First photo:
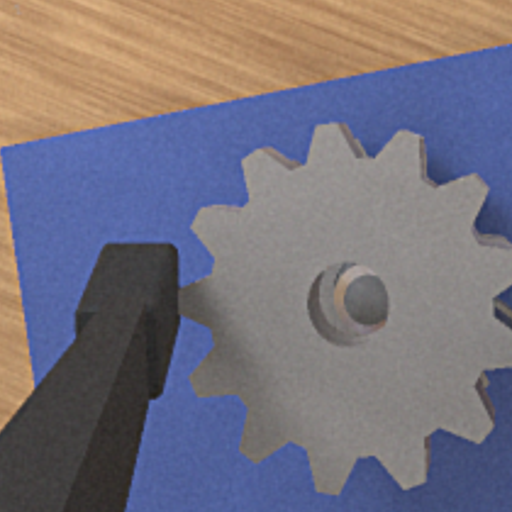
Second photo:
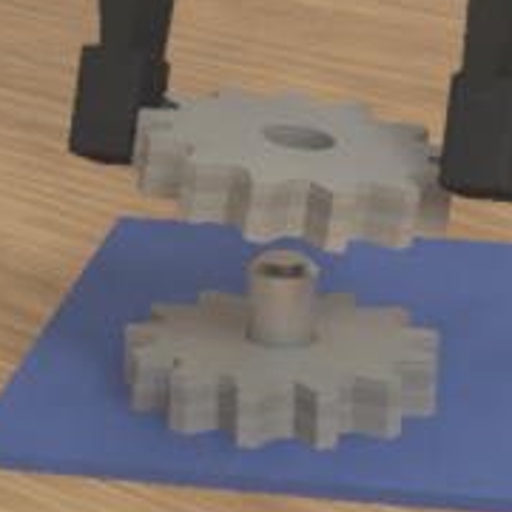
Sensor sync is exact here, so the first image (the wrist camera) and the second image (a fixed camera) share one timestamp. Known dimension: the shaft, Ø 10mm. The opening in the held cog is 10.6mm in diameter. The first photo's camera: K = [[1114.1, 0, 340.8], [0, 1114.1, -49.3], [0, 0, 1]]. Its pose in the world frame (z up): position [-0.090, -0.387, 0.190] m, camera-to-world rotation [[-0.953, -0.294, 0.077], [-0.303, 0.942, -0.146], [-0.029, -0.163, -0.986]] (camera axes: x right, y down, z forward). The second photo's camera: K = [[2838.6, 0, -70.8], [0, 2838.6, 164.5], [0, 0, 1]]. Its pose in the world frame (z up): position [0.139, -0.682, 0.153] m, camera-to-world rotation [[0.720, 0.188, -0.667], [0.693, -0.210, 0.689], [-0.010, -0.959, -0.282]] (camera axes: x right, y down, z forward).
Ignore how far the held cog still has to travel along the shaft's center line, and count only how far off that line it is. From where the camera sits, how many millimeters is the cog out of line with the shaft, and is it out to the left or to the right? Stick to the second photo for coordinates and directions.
0.6 mm, to the right
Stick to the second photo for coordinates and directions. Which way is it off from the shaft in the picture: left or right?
Right
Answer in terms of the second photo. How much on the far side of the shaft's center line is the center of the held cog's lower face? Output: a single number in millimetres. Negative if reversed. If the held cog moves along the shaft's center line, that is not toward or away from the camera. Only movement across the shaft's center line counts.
-2.5
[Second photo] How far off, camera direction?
2.5 mm too close to the camera.
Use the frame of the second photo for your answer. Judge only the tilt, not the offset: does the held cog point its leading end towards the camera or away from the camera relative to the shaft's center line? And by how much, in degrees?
2 deg away
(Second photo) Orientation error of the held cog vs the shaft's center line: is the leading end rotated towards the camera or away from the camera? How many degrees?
2 deg away
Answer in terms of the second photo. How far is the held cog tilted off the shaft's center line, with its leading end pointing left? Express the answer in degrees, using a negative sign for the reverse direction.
7
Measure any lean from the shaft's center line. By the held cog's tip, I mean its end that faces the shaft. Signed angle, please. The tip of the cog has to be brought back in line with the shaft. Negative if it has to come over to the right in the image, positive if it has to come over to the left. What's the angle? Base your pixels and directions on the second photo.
-7°
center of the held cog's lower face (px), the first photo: (357, 295)
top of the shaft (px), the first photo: (368, 299)
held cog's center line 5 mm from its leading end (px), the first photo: (352, 300)
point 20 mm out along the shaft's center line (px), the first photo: (367, 323)
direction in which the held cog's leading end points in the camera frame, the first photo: [0.15, 0.16, 0.98]
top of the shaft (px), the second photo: (283, 257)
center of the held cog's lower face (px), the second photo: (289, 193)
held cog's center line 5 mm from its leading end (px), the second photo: (294, 160)
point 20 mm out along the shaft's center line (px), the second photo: (287, 125)
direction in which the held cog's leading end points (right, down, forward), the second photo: [-0.10, 0.94, 0.33]
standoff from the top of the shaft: 10.6 mm
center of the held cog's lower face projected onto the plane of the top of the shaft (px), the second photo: (287, 263)
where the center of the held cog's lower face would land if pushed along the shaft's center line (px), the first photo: (358, 284)
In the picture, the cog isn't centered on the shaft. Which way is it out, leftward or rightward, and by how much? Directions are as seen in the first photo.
Leftward, 1.4 mm
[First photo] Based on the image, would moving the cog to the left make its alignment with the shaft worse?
Yes
